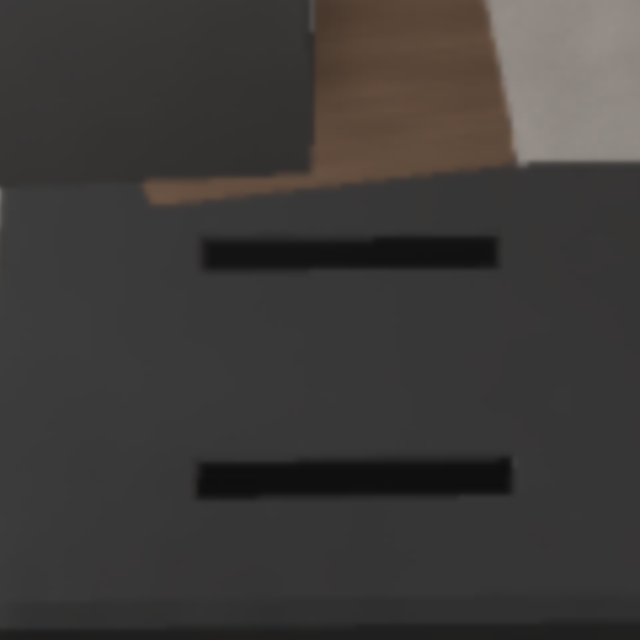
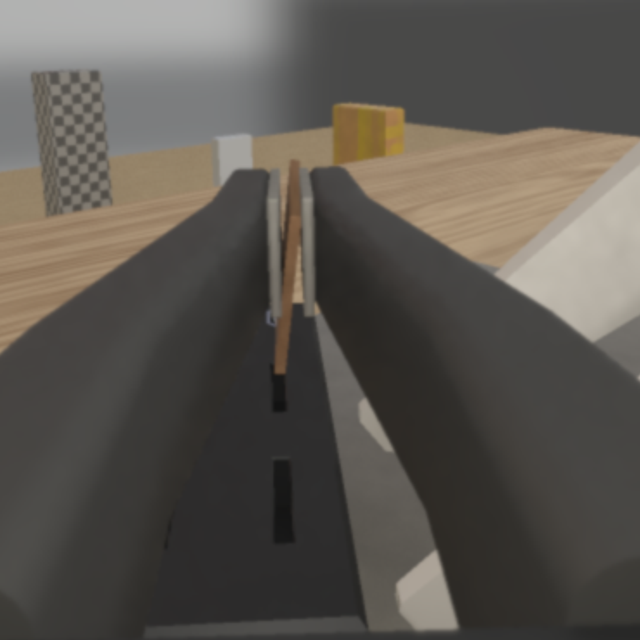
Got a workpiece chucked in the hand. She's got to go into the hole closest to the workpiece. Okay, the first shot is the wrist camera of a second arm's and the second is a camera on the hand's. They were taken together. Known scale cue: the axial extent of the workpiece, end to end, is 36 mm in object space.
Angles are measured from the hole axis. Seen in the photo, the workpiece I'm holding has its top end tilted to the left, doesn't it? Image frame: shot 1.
Yes

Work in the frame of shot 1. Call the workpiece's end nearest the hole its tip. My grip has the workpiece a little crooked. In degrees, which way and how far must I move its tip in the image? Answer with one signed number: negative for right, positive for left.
11°

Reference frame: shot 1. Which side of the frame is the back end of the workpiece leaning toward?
Left

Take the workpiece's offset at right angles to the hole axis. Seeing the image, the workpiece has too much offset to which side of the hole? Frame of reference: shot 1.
The left

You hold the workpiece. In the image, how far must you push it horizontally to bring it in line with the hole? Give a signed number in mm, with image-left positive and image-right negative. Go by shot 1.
-1.9 mm

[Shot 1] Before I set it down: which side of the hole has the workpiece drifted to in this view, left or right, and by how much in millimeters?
Left, 1.9 millimeters

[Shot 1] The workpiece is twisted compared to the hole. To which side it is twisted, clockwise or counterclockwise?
Clockwise

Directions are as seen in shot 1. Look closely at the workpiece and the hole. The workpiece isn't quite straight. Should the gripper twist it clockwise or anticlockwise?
anticlockwise

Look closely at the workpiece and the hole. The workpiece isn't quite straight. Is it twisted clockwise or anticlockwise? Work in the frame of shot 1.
clockwise

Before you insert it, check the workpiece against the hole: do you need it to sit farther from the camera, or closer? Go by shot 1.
Farther

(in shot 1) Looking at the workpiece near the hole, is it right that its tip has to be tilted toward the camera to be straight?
Yes

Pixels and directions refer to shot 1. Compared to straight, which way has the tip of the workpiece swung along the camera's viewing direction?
Away from the camera
